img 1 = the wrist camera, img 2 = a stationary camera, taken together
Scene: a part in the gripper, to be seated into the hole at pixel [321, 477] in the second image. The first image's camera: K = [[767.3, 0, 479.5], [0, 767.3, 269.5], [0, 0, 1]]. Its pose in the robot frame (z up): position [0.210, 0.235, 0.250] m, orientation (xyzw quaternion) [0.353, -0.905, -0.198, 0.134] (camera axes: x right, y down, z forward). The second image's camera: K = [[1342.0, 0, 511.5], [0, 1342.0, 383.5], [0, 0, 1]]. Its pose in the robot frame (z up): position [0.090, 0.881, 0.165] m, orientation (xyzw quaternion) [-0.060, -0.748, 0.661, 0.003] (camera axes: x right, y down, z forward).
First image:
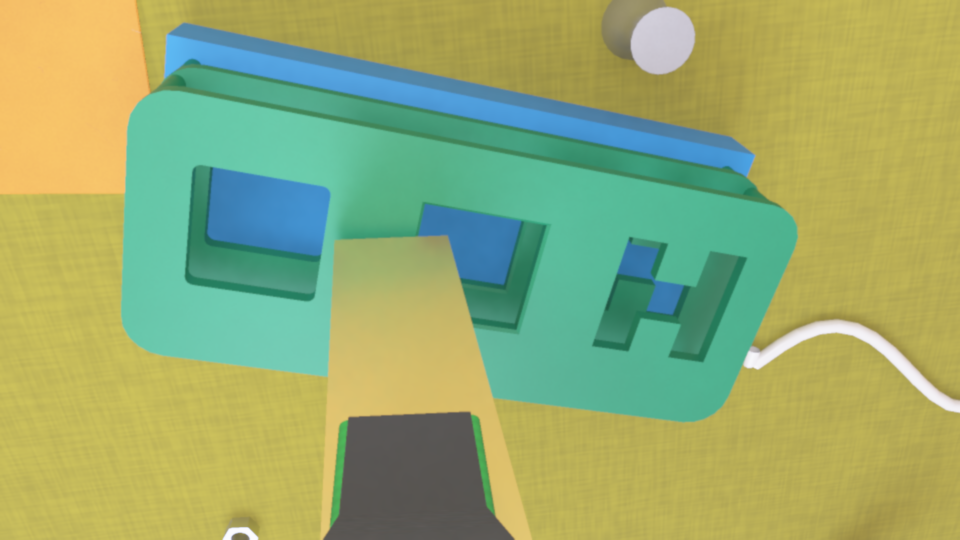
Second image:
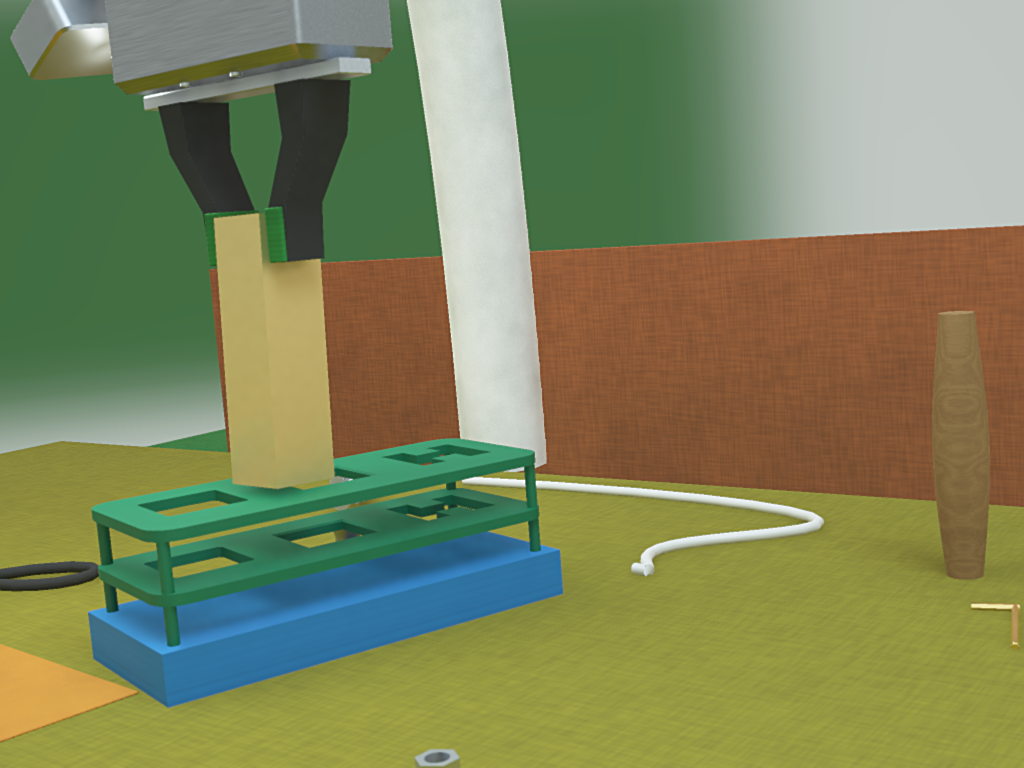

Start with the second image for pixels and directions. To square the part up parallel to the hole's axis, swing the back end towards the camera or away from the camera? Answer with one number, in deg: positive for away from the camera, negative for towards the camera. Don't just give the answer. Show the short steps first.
If it were straight, the part would be seen about 80° from end-on
It's seen about 82° from end-on
Its back end leans 82 - 80 = 2° away from the camera, so its tip points towards the camera
Final answer: -2
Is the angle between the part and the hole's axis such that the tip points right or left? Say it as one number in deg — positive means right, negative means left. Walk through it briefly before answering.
Tip at (283, 480)
50 mm back along its center line: (275, 363)
If it were straight, that would be at (272, 364)
The difference has a component of 3.5 px right
At about 2.41 px/mm, that's 3.5 / 2.41 = 1.5 mm
Its back end leans asin(1.5 / 50) = 2° that way, so its tip points left
Final answer: -2
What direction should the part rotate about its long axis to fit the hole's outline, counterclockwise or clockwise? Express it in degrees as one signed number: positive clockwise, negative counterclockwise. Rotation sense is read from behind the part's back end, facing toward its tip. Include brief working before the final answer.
Across its tip, its midline runs from (254, 486) to (311, 475)
Matched to the hole, that would run from (250, 485) to (315, 475)
So it's rolled about 12° counterclockwise
Final answer: 12
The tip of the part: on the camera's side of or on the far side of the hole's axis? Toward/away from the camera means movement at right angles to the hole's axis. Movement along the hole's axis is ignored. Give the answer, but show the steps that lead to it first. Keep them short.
The second image: tip at (283, 480), hole at (321, 477)
The first image: tip at (393, 287), hole at (473, 271)
Let g be the gap along the axis, d the offset away from the second image's camera, and s the offset to the right in the second image
s ≈ -16.1 mm
In the second image it looks 0.1 mm out along the axis: 0.98 g + 0.18 d = 0.1
In the first image it looks -22.9 mm across the axis (right is positive): 0.77 d + 0.64 s = -22.9
Solving: g = 3.1 mm, d = -16.4 mm
Final answer: Camera's side
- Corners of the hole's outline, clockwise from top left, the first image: (425, 205), (547, 226), (516, 331), (401, 314)
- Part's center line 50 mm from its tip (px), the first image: (404, 391)
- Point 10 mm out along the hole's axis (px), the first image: (476, 288)
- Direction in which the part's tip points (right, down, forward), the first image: [-0.15, -0.44, 0.88]
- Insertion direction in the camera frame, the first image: [-0.10, -0.45, 0.89]
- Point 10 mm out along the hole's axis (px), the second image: (319, 454)
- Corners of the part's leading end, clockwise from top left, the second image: (232, 483), (289, 473), (334, 477), (277, 488)
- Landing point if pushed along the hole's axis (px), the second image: (284, 487)
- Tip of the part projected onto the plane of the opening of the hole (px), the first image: (393, 282)
